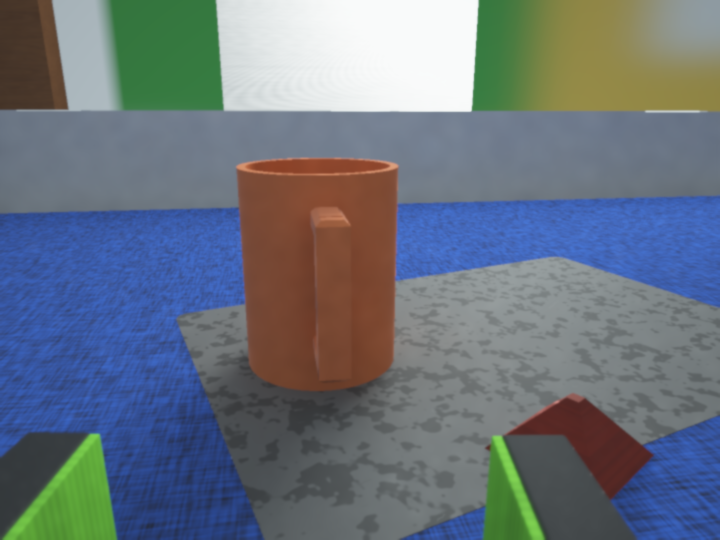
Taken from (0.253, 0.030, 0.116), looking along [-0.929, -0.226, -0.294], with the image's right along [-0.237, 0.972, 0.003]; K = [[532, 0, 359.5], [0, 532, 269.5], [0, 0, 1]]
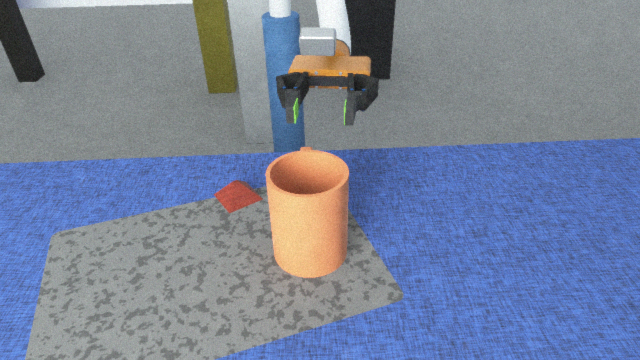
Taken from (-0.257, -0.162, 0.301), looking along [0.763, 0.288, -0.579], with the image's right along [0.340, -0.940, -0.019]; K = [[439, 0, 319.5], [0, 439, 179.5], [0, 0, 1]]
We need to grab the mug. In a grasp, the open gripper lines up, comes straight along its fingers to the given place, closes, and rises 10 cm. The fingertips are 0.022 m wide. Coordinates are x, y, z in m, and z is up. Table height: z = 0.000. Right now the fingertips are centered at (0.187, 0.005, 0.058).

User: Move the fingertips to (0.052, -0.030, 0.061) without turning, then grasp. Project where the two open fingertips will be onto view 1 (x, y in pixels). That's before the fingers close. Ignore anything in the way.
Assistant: (259, 249) and (405, 250)

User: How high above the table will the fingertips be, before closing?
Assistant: 0.061 m

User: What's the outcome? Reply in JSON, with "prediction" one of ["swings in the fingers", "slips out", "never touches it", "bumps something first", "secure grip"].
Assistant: {"prediction": "secure grip"}

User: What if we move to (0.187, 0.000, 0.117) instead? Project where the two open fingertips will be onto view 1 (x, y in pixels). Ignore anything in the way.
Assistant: (19, 101) and (485, 103)

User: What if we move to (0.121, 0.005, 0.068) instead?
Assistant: (271, 295) and (492, 296)

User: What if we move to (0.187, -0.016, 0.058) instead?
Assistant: (4, 471) and (360, 473)

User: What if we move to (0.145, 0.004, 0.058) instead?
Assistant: (230, 370) and (485, 371)
